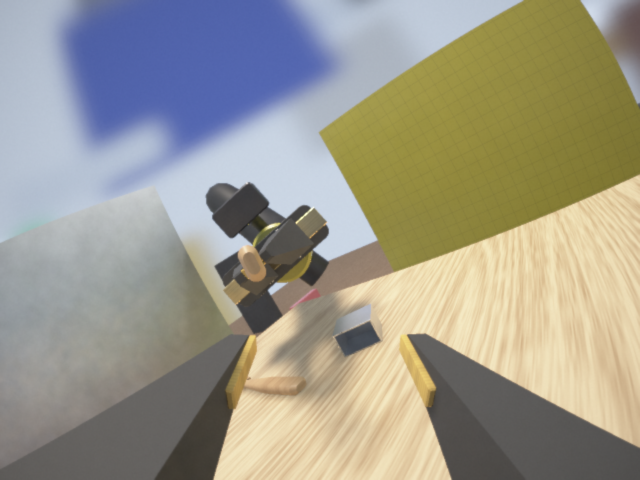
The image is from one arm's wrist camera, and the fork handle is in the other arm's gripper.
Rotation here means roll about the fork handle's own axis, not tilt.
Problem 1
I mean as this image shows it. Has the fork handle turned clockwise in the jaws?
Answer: Yes

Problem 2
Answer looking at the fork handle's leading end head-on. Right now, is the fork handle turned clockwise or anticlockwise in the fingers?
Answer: Clockwise

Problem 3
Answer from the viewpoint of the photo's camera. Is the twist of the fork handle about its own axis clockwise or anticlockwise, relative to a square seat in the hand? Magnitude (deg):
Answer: 16° clockwise

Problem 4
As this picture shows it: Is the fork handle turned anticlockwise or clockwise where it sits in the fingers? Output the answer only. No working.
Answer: Clockwise
